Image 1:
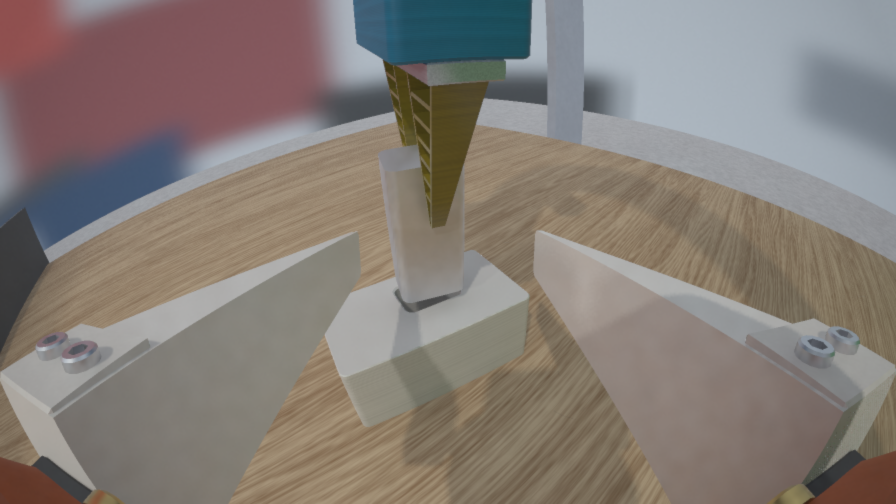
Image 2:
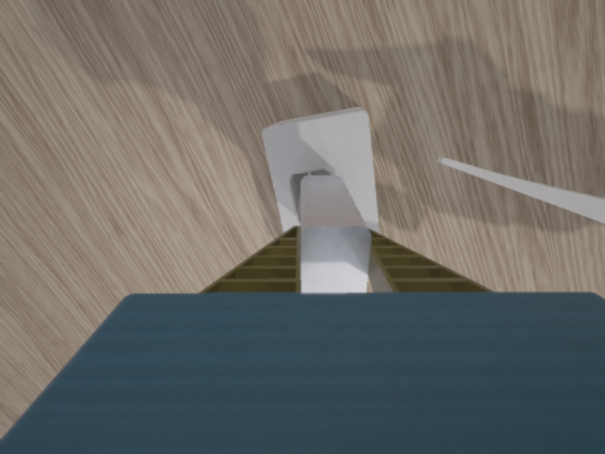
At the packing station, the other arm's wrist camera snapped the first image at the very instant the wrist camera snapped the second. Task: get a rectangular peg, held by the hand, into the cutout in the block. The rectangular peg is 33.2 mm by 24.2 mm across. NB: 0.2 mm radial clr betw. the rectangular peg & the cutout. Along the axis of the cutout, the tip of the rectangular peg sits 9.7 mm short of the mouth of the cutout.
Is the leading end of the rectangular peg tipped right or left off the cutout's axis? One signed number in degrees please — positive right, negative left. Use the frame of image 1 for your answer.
-1.9
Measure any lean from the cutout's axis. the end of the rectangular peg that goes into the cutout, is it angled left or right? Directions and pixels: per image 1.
left
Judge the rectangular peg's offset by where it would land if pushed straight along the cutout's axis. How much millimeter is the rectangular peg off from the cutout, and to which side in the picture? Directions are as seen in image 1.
2 mm to the right
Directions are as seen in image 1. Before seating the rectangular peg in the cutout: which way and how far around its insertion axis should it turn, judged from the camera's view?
counterclockwise 10.4°
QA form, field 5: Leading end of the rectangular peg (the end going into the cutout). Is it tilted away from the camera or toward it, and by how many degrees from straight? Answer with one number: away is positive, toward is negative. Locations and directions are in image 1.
7.1°
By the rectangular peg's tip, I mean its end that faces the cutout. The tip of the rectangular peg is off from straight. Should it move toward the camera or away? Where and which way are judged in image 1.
toward
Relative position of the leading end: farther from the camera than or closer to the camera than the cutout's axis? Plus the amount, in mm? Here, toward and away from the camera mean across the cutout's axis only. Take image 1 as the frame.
closer, 5 mm
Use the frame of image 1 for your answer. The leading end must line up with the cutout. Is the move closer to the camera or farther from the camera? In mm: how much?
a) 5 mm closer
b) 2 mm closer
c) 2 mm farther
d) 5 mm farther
d
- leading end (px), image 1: (429, 281)
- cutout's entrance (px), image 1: (427, 290)
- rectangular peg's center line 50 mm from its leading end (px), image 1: (423, 200)
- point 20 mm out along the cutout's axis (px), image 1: (423, 260)
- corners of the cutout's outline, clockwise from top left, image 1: (391, 289), (443, 270), (464, 291), (408, 313)
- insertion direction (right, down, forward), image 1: [0.07, 0.85, 0.53]
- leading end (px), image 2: (321, 203)
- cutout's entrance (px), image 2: (313, 199)
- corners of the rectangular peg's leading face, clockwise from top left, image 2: (300, 175), (344, 175), (341, 230), (300, 230)
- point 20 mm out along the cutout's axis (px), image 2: (310, 210)
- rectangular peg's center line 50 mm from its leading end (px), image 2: (329, 241)
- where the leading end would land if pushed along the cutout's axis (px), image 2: (322, 198)
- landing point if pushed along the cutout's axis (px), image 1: (430, 295)
